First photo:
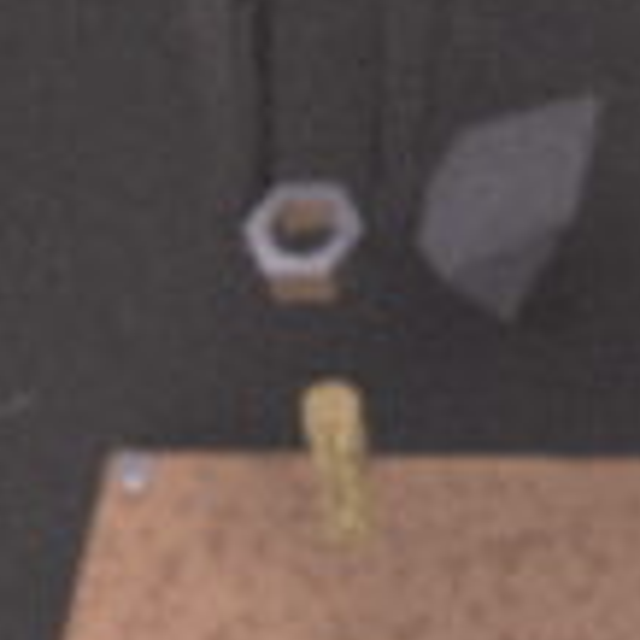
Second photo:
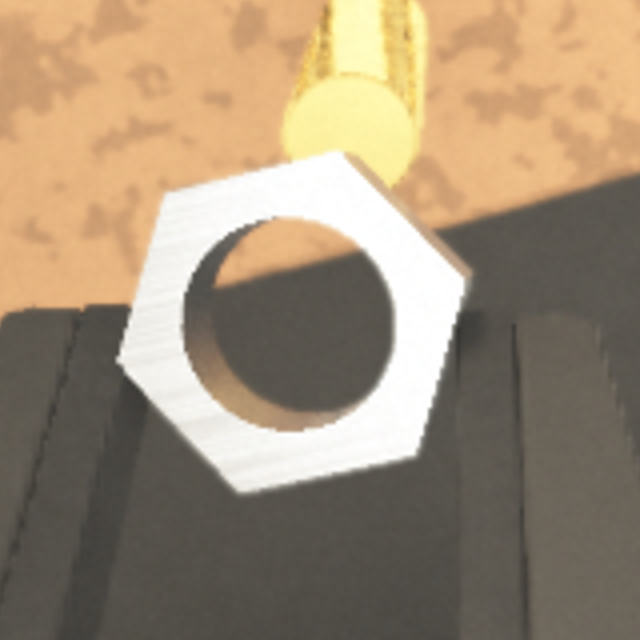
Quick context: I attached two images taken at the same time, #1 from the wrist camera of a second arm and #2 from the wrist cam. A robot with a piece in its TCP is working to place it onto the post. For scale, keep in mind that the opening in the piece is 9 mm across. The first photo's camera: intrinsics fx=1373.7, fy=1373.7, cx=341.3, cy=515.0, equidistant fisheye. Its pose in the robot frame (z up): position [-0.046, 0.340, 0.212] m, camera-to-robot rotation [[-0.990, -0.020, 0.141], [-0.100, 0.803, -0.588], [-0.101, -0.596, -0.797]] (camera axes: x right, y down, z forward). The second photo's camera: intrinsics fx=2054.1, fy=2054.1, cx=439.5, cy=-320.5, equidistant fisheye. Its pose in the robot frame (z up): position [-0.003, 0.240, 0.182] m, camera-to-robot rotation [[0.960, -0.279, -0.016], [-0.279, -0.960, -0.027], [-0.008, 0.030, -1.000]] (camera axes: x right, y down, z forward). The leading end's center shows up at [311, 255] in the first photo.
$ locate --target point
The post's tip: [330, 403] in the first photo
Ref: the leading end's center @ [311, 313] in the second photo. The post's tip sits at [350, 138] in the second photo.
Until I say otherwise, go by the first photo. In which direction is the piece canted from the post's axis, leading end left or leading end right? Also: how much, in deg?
4 degrees right
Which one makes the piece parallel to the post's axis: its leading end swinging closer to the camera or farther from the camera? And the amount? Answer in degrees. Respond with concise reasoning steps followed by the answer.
If it were straight, the piece would be seen about 48° from end-on
It's seen about 33° from end-on
Its back end leans 48 - 33 = 15° closer to the camera, so its leading end points farther from the camera
So: 15 degrees closer
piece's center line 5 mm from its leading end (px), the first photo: [305, 234]
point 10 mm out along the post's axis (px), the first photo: [322, 354]
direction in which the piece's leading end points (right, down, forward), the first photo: [0.14, 0.35, 0.93]
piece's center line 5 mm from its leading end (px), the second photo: [295, 321]
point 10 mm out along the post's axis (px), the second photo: [340, 186]
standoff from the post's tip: 27.7 mm
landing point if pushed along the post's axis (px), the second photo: [344, 152]
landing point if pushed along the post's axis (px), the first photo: [334, 399]
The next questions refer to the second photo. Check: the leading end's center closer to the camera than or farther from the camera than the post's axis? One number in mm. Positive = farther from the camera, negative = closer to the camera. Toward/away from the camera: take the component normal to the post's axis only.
+0.9
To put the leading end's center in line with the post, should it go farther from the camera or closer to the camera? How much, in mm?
0.9 mm closer
